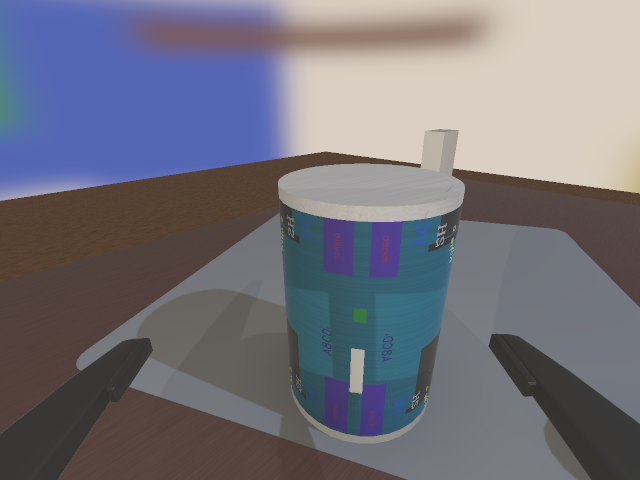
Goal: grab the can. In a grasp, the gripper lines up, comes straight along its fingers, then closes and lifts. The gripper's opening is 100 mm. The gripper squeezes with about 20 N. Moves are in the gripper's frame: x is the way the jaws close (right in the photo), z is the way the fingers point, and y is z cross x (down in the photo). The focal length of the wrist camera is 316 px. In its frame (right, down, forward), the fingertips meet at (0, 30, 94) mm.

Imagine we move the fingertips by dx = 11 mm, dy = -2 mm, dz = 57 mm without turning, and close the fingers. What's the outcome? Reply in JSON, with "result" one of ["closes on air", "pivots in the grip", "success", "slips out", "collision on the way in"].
{"result": "success"}
